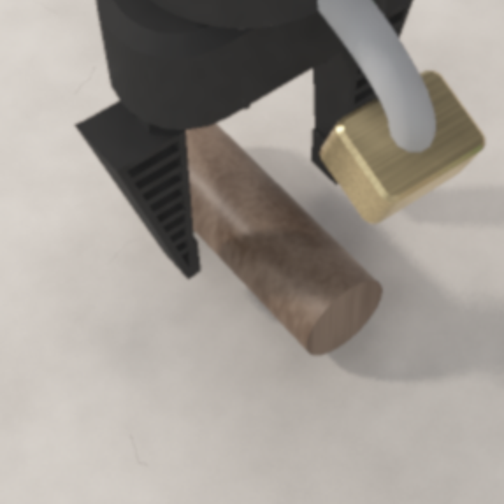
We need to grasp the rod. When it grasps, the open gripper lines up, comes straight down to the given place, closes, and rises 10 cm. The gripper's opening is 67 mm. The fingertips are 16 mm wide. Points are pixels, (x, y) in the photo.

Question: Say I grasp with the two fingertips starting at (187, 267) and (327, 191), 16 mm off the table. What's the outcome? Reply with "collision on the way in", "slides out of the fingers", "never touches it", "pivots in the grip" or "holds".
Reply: holds
